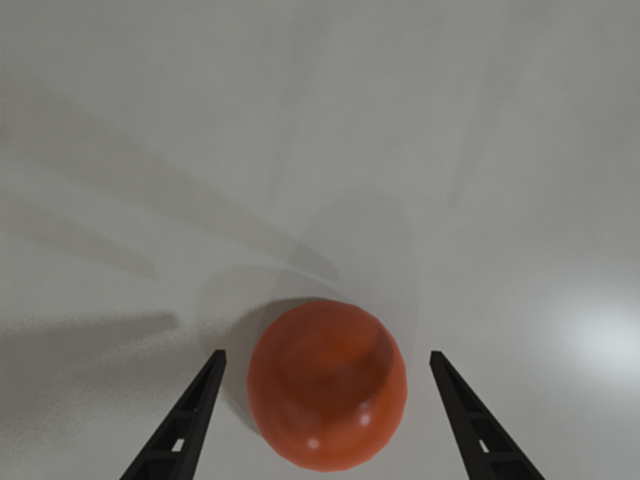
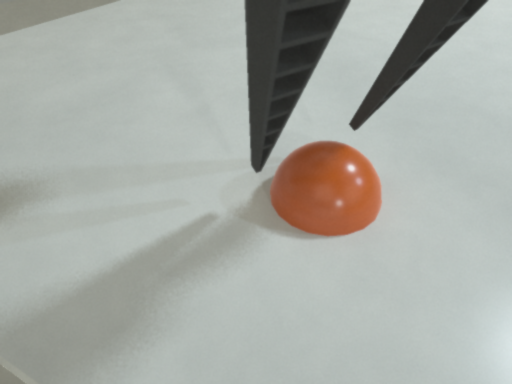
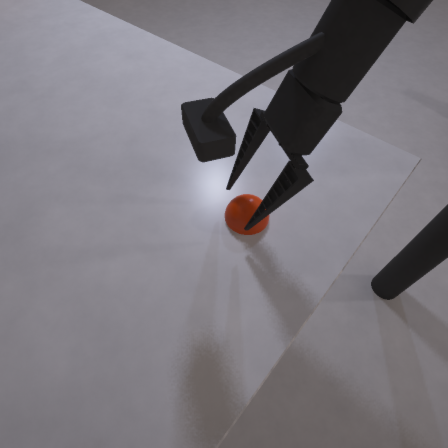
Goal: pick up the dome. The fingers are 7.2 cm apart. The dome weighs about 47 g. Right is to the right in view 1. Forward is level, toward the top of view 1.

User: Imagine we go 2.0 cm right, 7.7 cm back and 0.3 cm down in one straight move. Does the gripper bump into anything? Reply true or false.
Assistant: false
